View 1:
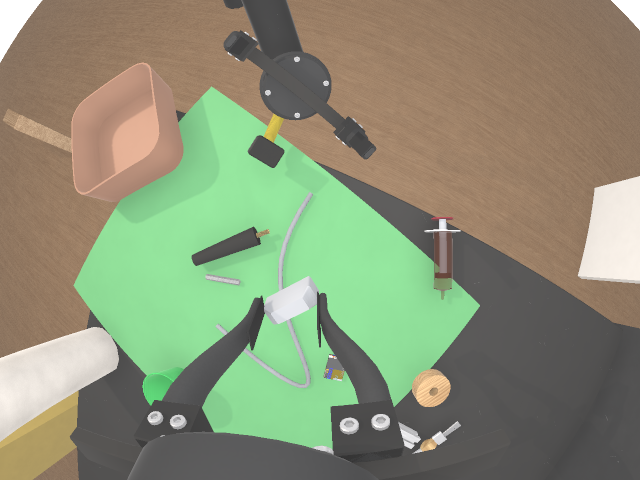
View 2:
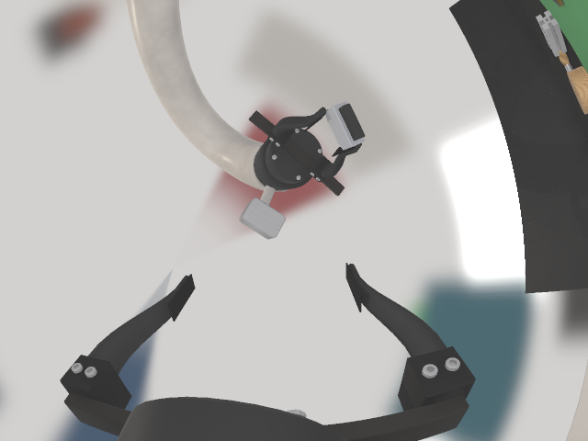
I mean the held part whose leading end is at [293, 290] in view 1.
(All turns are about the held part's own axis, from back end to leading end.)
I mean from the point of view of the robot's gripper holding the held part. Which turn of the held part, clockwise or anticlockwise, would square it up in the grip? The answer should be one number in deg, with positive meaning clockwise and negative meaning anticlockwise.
25
